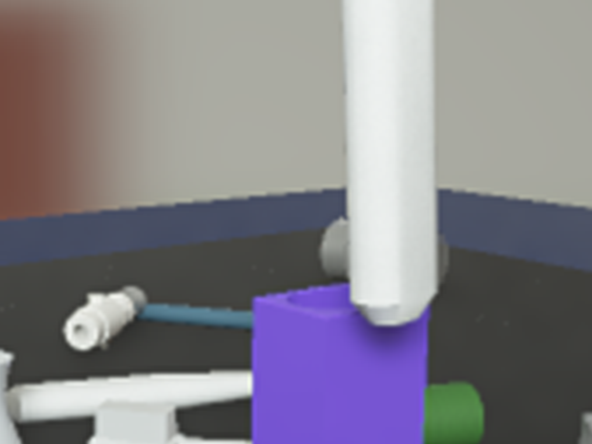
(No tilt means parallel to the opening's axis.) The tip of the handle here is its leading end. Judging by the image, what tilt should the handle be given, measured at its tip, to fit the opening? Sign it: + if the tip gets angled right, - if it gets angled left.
-3°
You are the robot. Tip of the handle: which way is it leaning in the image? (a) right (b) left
a
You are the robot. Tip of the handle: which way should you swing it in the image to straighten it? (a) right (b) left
b
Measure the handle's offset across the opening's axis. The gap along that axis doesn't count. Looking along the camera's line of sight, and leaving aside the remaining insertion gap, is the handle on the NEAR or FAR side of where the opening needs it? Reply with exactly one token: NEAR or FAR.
NEAR
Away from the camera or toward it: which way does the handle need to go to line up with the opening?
away
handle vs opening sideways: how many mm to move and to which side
9.0 mm, left
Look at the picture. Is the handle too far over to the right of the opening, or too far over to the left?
right
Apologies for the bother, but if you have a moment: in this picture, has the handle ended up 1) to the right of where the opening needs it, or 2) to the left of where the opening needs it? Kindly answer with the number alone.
1
